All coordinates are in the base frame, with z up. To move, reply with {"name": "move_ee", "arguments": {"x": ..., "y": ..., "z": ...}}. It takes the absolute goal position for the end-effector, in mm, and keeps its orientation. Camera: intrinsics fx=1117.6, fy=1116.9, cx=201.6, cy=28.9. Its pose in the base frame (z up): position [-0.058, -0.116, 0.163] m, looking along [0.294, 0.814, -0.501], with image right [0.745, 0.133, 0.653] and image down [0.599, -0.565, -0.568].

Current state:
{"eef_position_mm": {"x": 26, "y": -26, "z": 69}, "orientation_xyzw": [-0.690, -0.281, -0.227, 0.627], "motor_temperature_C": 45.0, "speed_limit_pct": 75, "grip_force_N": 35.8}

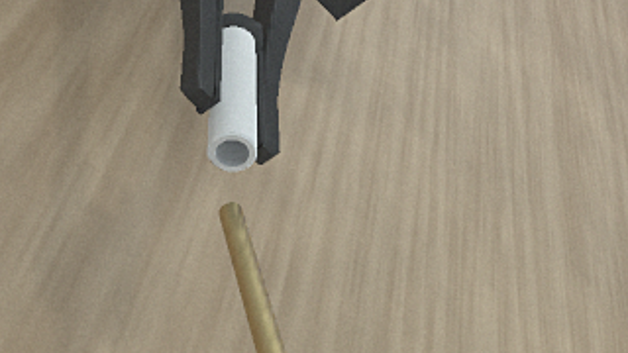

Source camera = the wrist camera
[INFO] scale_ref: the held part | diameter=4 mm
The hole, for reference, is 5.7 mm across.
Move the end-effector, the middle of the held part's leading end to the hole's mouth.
{"name": "move_ee", "arguments": {"x": 20, "y": -21, "z": 75}}

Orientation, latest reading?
[-0.690, -0.281, -0.227, 0.627]
